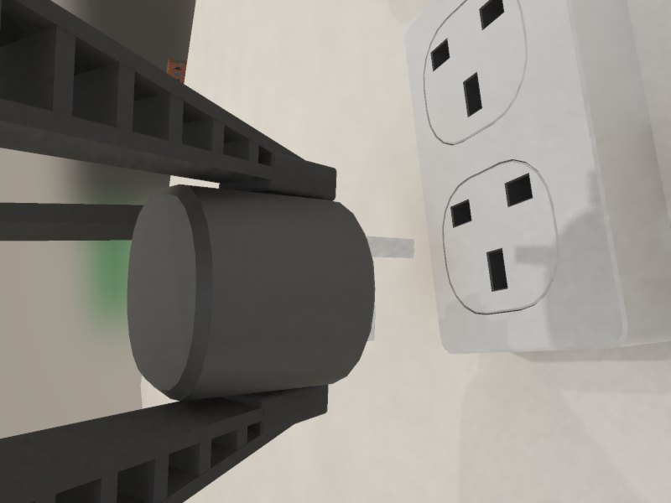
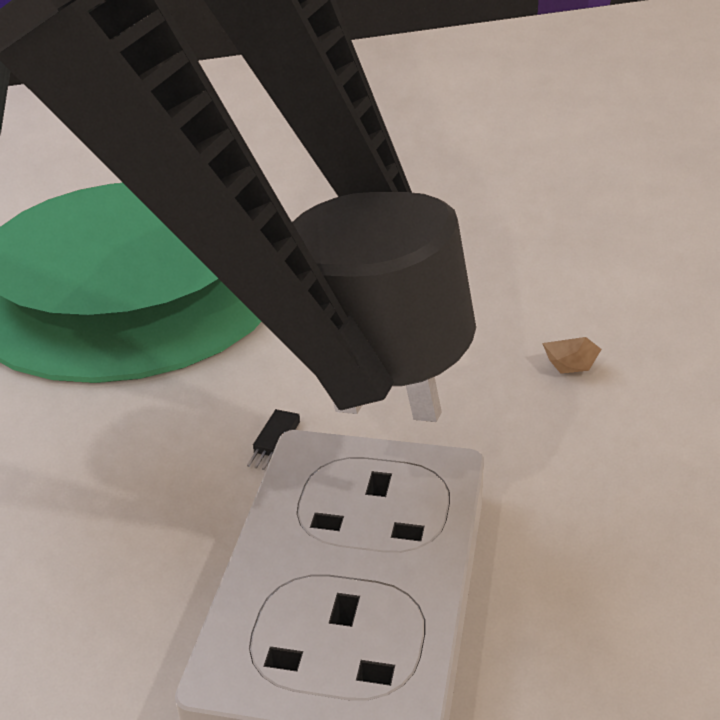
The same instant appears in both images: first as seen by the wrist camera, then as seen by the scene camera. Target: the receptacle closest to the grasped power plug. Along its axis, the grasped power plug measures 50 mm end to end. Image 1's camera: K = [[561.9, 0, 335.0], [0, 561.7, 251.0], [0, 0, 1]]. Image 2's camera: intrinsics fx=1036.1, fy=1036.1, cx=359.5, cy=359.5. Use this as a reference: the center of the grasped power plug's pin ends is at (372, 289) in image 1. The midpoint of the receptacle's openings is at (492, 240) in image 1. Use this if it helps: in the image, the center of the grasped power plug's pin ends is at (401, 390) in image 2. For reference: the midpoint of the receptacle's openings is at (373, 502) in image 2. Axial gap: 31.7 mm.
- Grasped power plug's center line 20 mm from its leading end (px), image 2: (386, 328)
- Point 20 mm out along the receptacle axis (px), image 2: (372, 446)
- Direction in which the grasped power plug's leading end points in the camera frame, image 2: [0.20, 0.80, 0.56]
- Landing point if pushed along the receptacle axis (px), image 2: (401, 480)
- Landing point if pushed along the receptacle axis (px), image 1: (482, 283)
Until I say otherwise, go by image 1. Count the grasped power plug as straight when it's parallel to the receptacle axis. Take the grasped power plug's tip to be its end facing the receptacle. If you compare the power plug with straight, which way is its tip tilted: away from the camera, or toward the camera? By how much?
Away from the camera, 9.7 degrees
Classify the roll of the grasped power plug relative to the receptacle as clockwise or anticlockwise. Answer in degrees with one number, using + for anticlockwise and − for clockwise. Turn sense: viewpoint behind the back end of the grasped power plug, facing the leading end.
-11.4
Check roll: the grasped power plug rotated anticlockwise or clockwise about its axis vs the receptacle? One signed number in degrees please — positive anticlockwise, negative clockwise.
-11.4
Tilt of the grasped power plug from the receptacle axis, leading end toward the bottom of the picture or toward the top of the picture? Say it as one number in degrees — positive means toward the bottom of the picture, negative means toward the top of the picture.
2.7
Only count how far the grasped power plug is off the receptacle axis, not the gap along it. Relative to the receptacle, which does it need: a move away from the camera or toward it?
toward
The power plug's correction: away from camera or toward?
Toward the camera.
